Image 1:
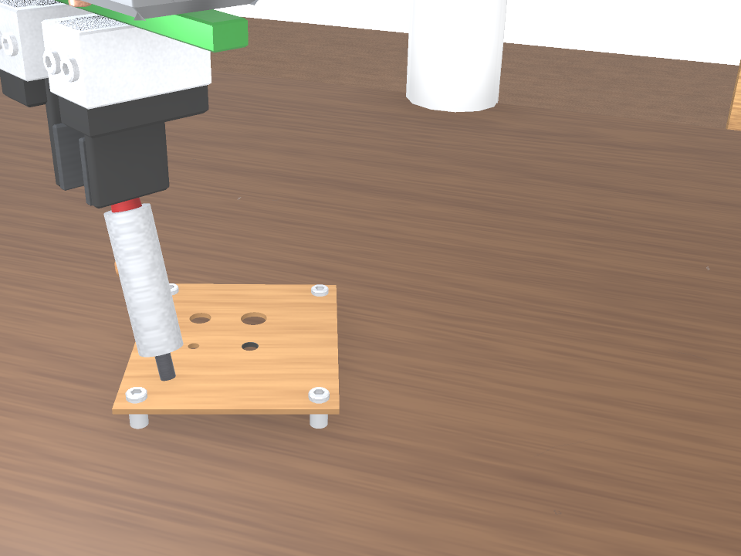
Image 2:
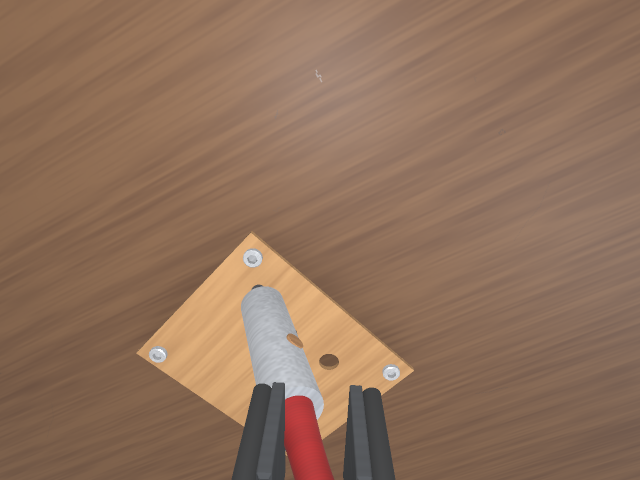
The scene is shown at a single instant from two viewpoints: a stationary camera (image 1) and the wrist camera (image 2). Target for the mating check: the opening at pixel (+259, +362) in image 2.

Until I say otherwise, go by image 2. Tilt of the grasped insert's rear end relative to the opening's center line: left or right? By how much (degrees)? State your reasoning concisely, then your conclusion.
Leading end at [258, 290]
50 mm back along its center line: [296, 418]
If it were straight, that would be at [213, 422]
The difference has a component of 78.6 px right
At about 5.25 px/mm, that's 78.6 / 5.25 = 15.0 mm
Its rear end leans asin(15.0 / 50) = 17° that way, so its leading end points left
Answer: right, 17°

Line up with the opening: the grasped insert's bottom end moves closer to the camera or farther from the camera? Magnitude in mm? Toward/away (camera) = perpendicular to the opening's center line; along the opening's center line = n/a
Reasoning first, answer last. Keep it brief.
Image 2: leading end at [258, 290], opening at [259, 362]
Image 1: leading end at [168, 378], opening at [250, 346]
Let g be the gap along the axis, d the offset away from image 2's camera, and s the offset to the right in image 2
s ≈ -6.6 mm
In image 2 it looks -20.4 mm out along the axis: 0.65 g + 0.76 d + 0.03 s = -20.4
In image 1 it looks -22.8 mm across the axis (right is positive): 0.93 d - 0.37 s = -22.8
Solving: g = 0.7 mm, d = -27.1 mm
Answer: farther, 27.1 mm

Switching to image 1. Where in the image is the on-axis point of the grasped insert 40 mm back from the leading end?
[134, 239]

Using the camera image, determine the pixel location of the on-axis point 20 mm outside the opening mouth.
[248, 286]

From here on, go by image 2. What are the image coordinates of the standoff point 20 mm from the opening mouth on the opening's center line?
[247, 408]

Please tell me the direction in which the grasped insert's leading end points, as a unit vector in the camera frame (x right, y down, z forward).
[-0.29, -0.38, 0.88]

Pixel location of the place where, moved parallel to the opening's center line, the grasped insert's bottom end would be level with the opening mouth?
[258, 289]

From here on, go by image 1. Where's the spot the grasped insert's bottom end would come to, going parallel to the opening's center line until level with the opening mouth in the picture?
[168, 380]
